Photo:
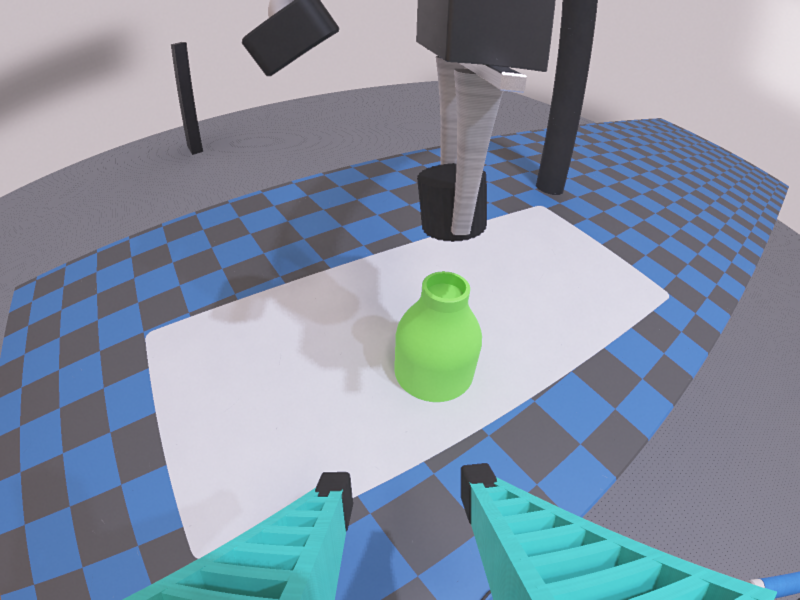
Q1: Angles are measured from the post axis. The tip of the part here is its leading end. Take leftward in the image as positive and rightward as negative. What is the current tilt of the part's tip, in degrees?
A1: -9°

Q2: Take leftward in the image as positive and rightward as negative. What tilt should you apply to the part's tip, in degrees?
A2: 9°

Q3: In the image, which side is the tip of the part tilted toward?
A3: Right
